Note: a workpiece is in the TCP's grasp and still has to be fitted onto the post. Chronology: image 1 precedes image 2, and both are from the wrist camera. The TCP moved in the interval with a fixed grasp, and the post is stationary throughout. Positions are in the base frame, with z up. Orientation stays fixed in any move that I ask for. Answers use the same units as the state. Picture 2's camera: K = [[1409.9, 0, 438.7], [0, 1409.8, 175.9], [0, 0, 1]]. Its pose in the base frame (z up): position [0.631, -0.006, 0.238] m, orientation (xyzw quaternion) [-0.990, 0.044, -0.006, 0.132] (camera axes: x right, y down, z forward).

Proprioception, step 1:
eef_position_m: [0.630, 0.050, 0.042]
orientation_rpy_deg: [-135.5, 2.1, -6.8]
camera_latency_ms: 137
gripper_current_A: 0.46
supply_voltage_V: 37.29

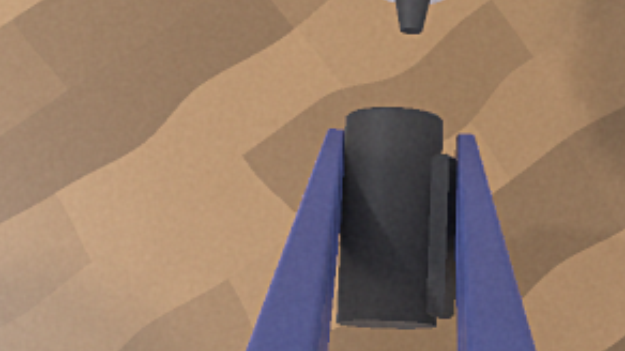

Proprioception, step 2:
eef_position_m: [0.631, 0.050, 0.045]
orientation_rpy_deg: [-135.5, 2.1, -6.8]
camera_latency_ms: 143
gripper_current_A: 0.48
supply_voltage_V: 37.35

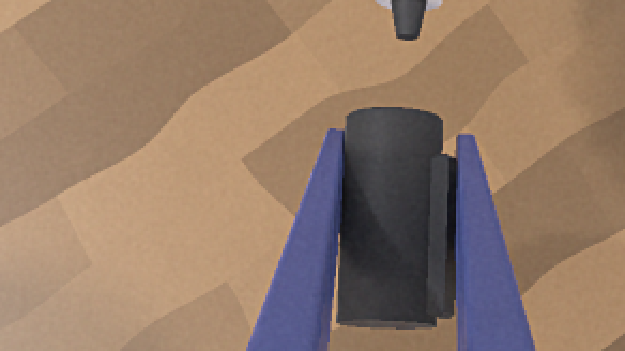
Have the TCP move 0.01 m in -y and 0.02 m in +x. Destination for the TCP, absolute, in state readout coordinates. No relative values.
[0.651, 0.040, 0.045]
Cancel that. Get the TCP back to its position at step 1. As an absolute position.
[0.630, 0.050, 0.042]
